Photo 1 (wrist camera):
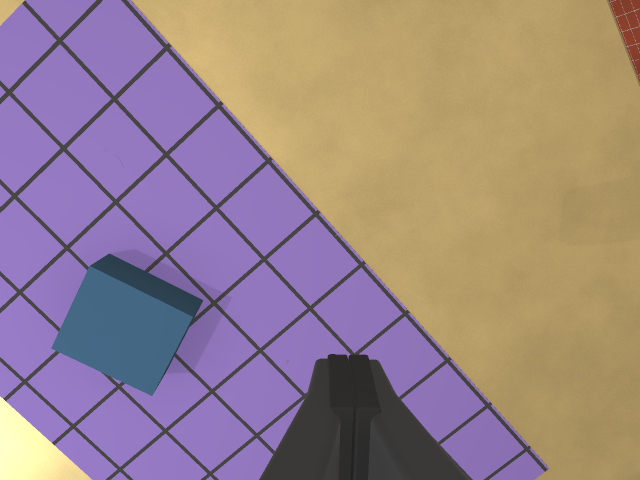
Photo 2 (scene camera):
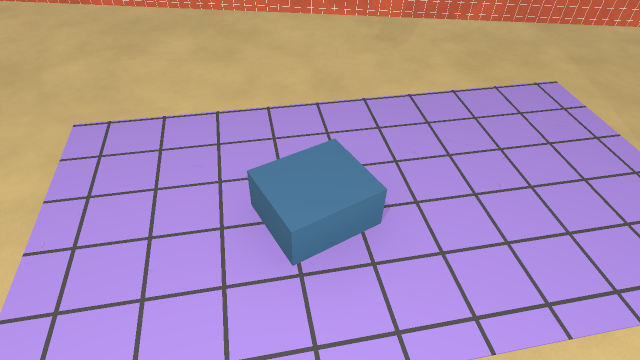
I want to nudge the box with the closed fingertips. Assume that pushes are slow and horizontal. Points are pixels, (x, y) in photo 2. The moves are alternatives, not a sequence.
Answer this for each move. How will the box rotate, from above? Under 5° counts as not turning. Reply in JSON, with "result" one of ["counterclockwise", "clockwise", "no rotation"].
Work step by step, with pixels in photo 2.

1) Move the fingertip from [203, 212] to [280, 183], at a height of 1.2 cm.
Center of mass: [315, 197]
Looking along the push, its line passes 2.3 cm left of the center of mass.
Pushing on the left turns it clockwise.
Answer: {"result": "clockwise"}

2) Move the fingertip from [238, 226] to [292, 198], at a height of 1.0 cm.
Center of mass: [315, 197]
Looking along the push, its line passes 1.1 cm left of the center of mass.
Pushing on the left turns it clockwise.
Answer: {"result": "clockwise"}

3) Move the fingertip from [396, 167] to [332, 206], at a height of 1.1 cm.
Center of mass: [315, 197]
Looking along the push, its line passes 0.9 cm left of the center of mass.
Pushing on the left turns it clockwise.
Answer: {"result": "clockwise"}
